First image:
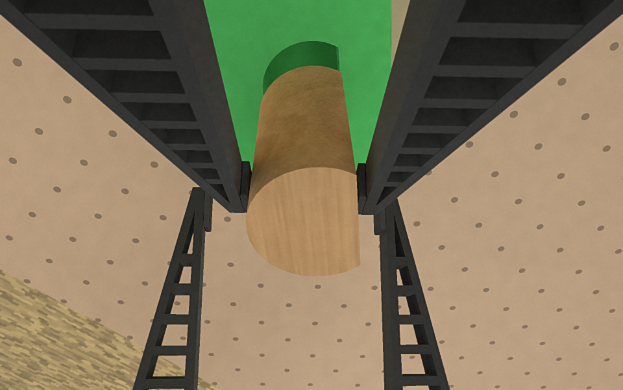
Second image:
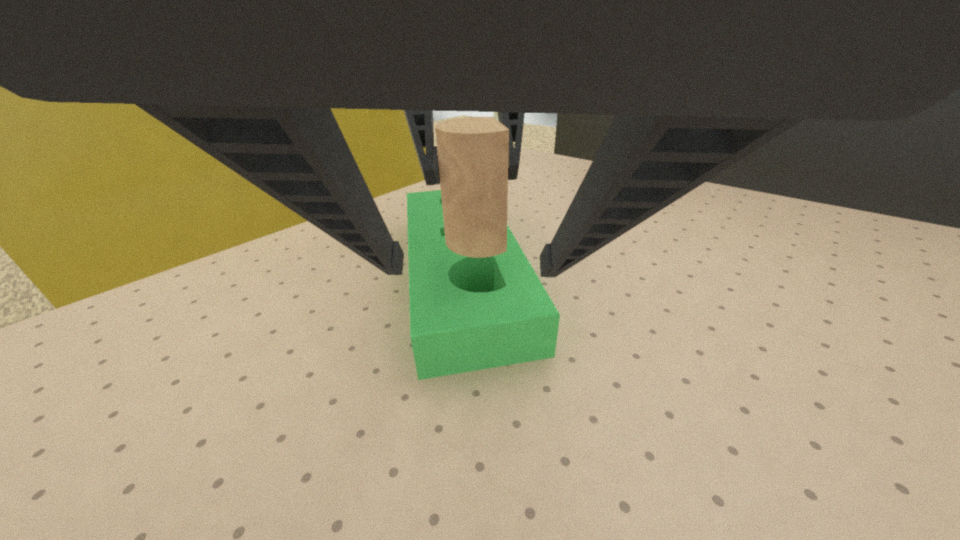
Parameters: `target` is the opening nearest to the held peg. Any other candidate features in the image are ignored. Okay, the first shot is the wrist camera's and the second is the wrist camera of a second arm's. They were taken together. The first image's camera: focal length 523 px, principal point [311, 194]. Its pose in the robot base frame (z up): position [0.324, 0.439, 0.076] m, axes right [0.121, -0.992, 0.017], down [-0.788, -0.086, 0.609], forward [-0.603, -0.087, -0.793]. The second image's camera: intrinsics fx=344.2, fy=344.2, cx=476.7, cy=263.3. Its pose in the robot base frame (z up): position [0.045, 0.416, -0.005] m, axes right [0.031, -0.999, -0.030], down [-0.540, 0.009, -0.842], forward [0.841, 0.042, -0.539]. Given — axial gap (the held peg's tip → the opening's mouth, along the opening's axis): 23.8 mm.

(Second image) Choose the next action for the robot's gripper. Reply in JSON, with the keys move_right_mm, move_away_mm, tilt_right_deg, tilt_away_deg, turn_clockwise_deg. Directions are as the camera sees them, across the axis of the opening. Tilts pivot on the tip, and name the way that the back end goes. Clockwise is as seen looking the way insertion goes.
{"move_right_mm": 0.0, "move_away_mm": -0.2, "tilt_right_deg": 0, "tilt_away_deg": 0, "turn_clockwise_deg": 0}

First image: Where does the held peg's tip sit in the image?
[313, 116]

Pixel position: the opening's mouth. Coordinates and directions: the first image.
[312, 89]

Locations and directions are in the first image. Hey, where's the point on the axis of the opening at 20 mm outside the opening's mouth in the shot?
[313, 111]

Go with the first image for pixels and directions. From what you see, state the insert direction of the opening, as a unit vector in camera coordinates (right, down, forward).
[-0.02, -0.61, 0.79]

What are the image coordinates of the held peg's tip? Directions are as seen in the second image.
[480, 239]

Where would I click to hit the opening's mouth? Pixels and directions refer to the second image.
[481, 272]

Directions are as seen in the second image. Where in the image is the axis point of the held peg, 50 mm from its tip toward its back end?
[477, 154]

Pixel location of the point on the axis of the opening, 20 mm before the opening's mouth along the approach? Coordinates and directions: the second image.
[480, 245]

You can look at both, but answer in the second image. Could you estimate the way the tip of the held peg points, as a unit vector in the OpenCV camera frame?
[0.03, 0.84, 0.54]

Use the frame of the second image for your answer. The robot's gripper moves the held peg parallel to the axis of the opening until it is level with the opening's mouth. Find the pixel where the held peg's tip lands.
[481, 272]

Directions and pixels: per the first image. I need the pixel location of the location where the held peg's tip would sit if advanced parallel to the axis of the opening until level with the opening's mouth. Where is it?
[312, 88]
